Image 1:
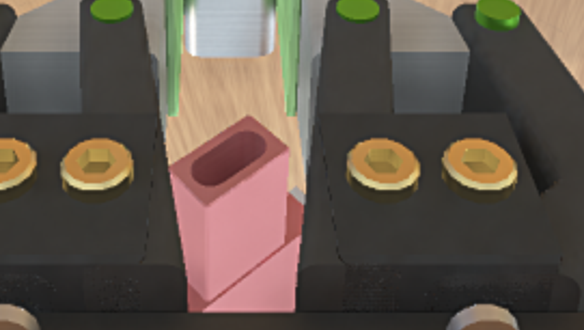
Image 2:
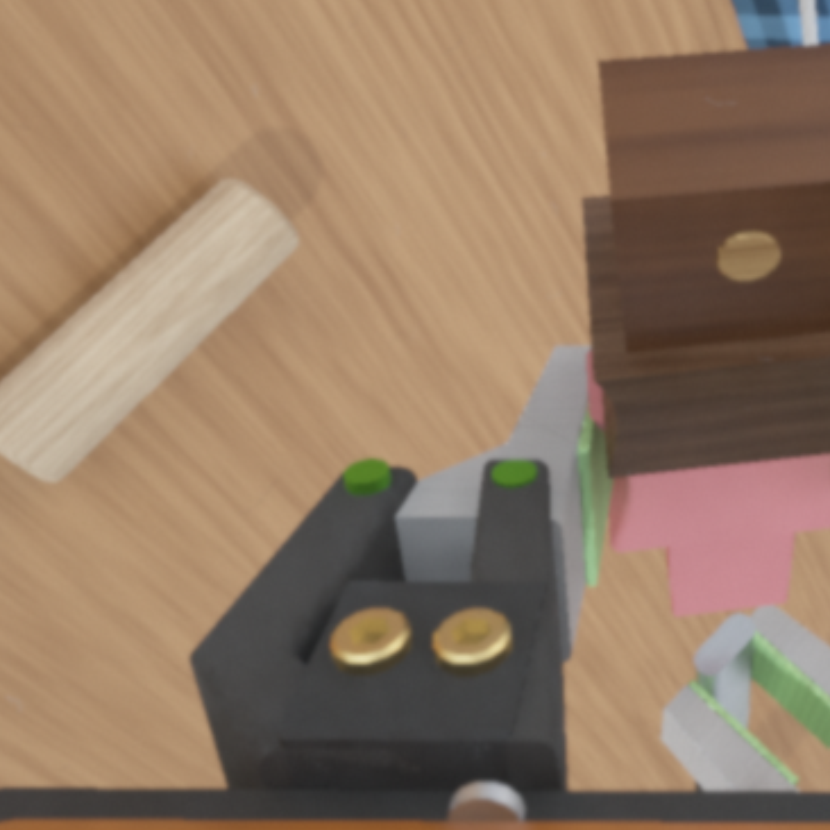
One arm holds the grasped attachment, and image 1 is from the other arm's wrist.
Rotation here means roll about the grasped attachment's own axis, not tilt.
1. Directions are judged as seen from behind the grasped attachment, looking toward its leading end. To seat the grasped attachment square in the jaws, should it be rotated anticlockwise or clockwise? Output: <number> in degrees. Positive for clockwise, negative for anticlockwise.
+8

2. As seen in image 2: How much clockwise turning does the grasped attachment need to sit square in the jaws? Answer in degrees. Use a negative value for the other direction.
+8

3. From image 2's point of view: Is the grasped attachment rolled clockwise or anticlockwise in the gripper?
Anticlockwise

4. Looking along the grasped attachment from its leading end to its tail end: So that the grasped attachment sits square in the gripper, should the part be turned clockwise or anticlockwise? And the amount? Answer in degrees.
Anticlockwise, 8°

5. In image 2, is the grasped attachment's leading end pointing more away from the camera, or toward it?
Away
